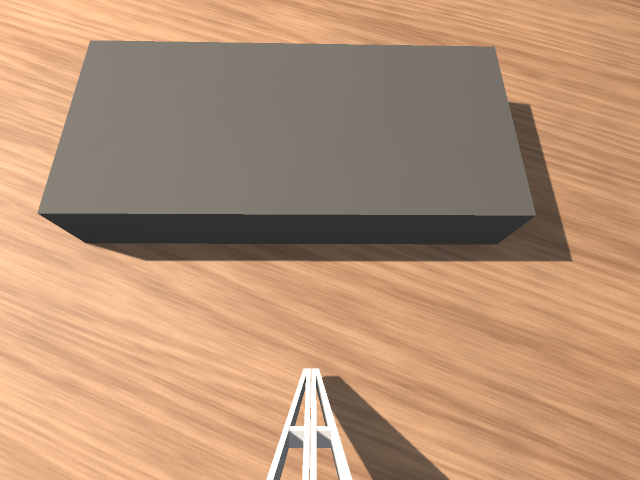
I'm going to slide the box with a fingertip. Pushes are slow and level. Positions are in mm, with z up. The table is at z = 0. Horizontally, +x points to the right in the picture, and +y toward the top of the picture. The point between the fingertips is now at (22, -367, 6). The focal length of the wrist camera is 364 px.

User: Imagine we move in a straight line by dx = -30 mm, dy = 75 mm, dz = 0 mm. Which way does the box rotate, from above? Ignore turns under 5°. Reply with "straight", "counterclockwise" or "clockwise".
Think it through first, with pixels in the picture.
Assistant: The push goes from (311, 374) to (243, 191).
In the picture, it goes mostly up.
The center of mass is at (294, 142). Projected to the push's height, it's at (295, 154).
The push's line passes left of the center of mass.
Pushing up, left of the center of mass, turns it clockwise.
Answer: clockwise

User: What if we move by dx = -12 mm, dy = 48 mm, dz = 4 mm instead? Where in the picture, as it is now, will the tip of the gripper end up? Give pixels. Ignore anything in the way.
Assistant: (281, 245)

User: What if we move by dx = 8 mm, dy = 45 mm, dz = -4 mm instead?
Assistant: (331, 261)
